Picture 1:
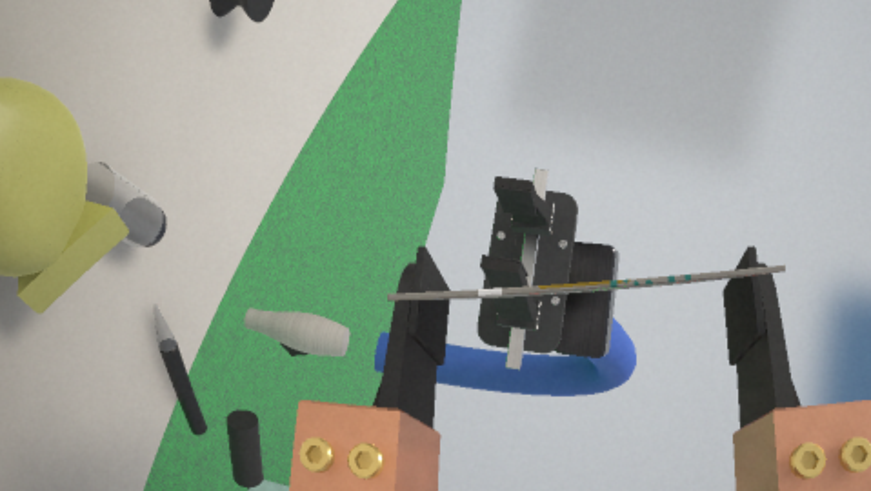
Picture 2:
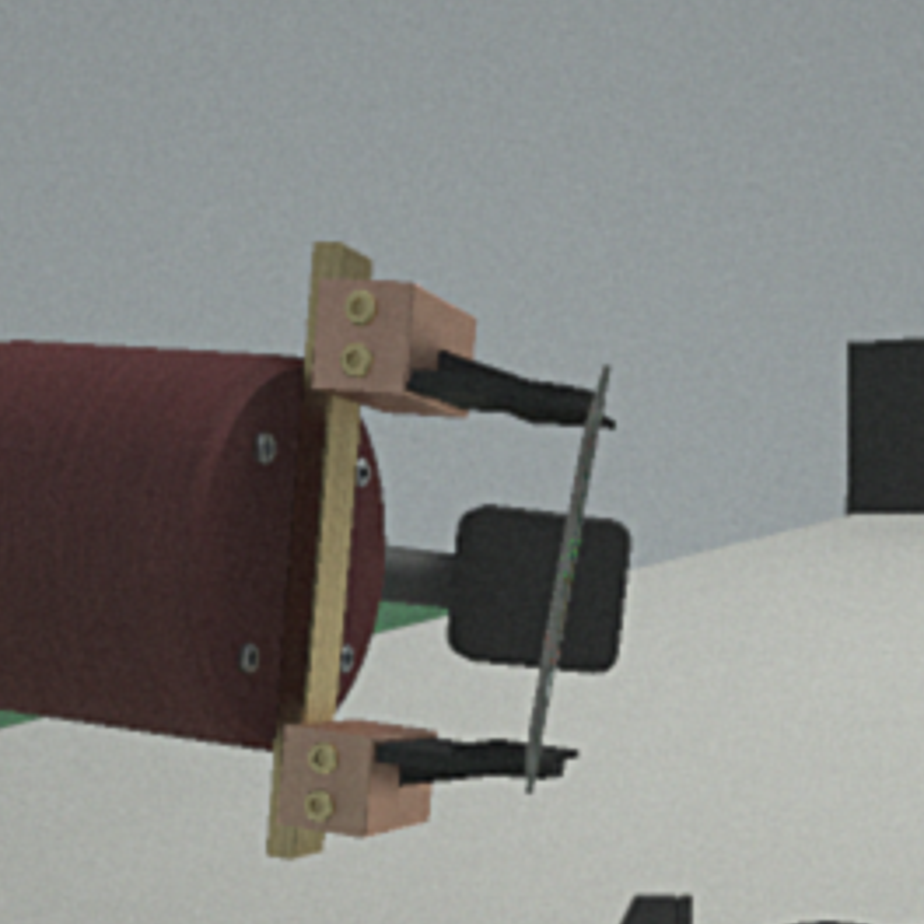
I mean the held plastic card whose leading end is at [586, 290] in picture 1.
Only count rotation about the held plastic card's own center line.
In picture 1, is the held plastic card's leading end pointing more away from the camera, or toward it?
Away
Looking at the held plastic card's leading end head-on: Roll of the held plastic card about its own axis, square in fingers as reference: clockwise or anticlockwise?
Clockwise
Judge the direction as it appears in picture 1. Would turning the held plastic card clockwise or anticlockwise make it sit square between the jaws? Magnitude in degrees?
Clockwise, 4°
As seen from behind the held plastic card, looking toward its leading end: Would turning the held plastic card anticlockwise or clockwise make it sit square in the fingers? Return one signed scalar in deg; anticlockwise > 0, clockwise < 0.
-4
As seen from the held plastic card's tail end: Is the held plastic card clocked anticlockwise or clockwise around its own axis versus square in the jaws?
Anticlockwise
